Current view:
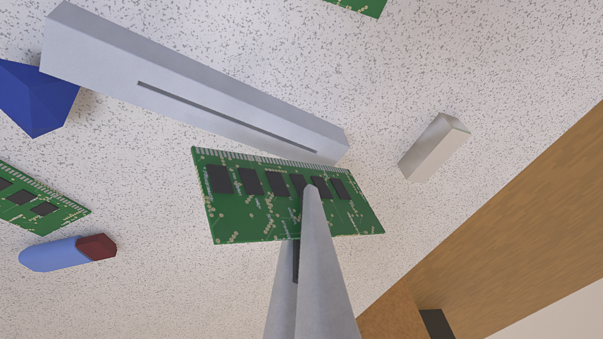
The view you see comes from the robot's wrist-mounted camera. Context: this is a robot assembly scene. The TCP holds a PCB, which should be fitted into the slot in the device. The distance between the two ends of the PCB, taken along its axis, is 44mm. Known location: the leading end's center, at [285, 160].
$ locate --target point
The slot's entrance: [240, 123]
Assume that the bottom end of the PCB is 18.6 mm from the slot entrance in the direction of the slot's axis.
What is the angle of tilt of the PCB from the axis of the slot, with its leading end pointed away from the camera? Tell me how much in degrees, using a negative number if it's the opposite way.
-9
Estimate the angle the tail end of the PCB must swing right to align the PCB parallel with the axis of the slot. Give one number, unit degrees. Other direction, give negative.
-11
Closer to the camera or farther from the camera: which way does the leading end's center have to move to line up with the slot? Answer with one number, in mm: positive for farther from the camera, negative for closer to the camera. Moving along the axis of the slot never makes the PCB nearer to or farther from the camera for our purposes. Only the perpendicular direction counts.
-12.7
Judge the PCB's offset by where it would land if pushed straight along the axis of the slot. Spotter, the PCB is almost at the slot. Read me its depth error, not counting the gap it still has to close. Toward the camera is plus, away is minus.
-12.7 mm
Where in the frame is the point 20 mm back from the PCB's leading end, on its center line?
[299, 192]
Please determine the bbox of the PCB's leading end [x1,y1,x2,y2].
[196, 146, 345, 170]
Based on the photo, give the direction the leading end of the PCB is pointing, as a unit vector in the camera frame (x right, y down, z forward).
[-0.37, -0.76, 0.53]
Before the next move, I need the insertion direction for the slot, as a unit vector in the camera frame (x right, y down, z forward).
[-0.18, -0.70, 0.69]
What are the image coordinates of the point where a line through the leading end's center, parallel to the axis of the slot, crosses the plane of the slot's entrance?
[280, 137]
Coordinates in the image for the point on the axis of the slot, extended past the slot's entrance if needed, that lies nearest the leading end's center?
[242, 146]
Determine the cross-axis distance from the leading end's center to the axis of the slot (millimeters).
23.2 mm
